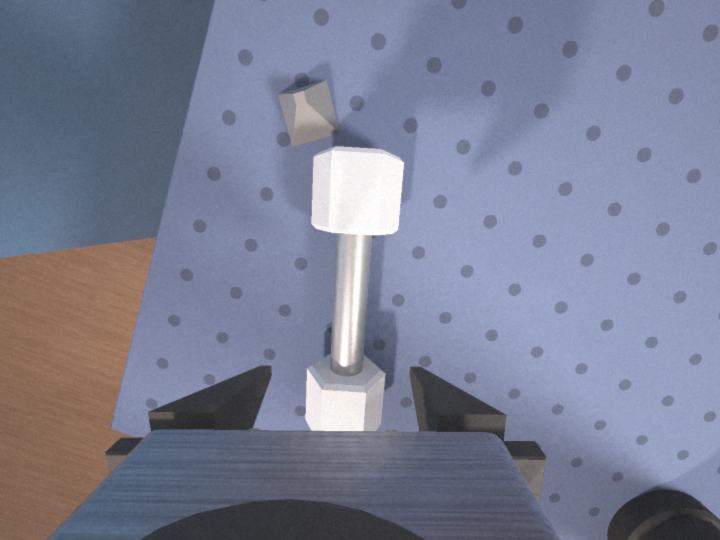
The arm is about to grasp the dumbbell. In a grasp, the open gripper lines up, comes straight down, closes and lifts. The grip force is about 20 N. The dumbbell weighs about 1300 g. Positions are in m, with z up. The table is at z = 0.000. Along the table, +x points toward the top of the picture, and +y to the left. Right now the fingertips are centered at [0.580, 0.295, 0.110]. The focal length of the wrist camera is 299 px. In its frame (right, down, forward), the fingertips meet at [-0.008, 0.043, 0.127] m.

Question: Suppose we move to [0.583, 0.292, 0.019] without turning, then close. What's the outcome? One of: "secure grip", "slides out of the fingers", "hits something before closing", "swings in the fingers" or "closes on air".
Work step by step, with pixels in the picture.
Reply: Open fingertips: [313, 299] and [394, 300]
Their height above the table: 0.019 m
Way in: clear.
The fingers overlap it by 0.018 m from their tips.
Width at the pads: 0.024 m
Once gripped, the pads press on it head-on.
Weight: about 1300 g
Center of mass: [350, 302], 0.000 m horizontally from the middle of where it's gripped
The pads can hold that.
Answer: secure grip
